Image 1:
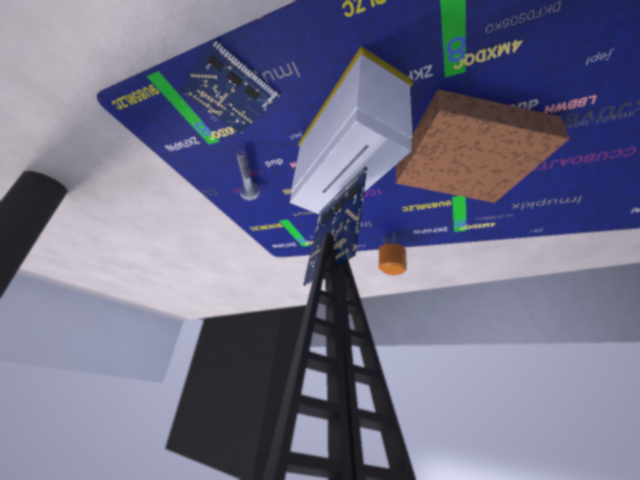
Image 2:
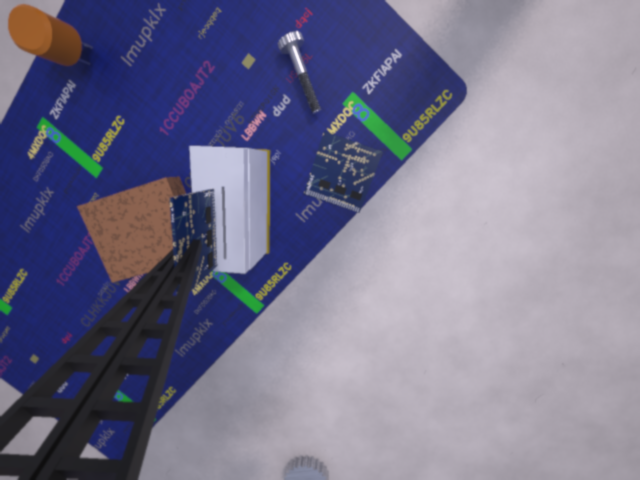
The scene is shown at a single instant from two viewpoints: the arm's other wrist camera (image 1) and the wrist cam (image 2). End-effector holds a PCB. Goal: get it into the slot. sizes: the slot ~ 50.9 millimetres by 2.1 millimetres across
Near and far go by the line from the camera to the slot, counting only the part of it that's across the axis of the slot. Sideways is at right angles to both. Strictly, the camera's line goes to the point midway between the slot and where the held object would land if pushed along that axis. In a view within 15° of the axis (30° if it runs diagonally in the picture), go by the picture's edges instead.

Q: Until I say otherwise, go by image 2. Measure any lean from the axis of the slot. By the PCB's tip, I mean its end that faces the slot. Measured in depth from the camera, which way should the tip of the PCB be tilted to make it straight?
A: Toward the camera
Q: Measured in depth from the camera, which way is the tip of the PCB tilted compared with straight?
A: Away from the camera
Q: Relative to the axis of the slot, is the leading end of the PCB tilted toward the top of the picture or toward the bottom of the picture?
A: Up
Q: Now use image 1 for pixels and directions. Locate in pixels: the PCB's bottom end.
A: x=340, y=191
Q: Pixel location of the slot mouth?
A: x=343, y=171
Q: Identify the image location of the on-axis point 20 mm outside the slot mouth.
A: x=340, y=198
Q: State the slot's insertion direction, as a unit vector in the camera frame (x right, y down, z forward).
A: [0.12, -0.87, 0.48]
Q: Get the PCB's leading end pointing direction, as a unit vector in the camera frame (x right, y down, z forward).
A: [0.18, -0.84, 0.51]
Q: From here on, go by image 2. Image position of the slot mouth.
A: x=224, y=224
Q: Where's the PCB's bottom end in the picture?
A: x=214, y=228
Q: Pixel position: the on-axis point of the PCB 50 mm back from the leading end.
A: x=177, y=250
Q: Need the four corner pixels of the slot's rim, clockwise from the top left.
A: x=221, y=186, x=224, y=186, x=226, y=259, x=223, y=259
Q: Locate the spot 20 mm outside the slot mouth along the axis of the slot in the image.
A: x=211, y=230
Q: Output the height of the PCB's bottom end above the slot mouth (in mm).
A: 15.0 mm
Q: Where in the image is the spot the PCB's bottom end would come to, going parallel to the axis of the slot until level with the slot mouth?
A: x=224, y=223
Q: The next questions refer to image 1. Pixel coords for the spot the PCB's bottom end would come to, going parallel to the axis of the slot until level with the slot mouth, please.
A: x=342, y=171
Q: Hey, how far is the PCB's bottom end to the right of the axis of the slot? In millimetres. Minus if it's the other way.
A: 0.0
